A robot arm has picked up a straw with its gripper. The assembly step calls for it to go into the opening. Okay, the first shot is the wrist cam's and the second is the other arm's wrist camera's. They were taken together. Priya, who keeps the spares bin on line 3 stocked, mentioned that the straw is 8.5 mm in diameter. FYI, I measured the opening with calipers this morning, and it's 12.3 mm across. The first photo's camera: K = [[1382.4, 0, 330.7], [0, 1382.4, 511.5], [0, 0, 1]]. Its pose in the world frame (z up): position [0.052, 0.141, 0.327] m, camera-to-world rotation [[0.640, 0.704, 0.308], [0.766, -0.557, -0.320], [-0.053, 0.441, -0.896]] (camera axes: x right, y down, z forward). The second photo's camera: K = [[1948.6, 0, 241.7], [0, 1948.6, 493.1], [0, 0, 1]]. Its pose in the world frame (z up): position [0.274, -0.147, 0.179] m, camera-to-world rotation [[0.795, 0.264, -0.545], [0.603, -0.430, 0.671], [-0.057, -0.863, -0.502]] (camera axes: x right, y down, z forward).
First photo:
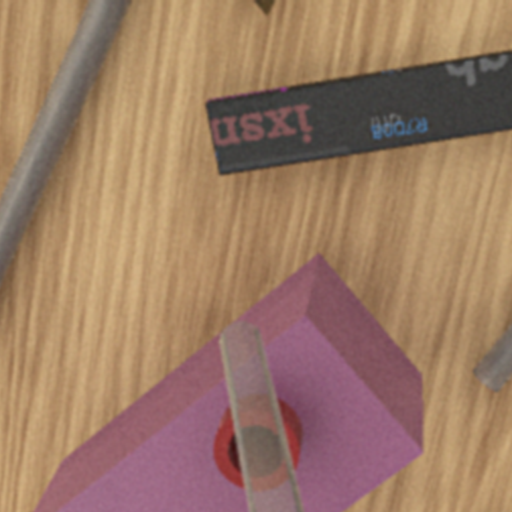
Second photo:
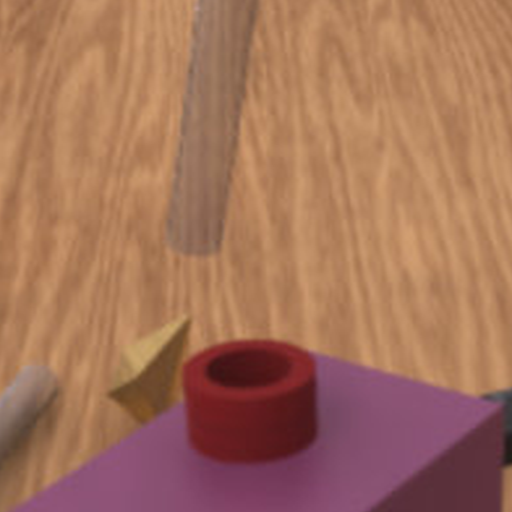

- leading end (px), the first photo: [240, 340]
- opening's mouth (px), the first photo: [256, 451]
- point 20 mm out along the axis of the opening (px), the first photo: [246, 492]
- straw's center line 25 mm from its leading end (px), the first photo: [252, 393]
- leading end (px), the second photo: [193, 244]
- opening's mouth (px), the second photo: [248, 368]
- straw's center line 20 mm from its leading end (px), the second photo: [211, 116]
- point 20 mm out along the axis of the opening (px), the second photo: [240, 233]
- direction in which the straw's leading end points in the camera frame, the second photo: [-0.14, 0.84, 0.52]
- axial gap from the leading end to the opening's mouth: 7.8 mm
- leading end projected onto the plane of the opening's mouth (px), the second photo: [197, 292]
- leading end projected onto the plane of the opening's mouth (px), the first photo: [245, 328]
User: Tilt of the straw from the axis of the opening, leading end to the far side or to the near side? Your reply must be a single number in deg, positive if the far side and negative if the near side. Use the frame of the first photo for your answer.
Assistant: 0
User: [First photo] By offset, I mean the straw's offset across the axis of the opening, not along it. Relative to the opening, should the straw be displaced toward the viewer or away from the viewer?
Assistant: Away from the viewer
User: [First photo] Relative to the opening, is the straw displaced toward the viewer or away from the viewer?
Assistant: Toward the viewer
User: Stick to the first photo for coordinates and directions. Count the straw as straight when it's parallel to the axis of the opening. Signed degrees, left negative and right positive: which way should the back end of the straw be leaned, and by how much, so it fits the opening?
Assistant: -12°
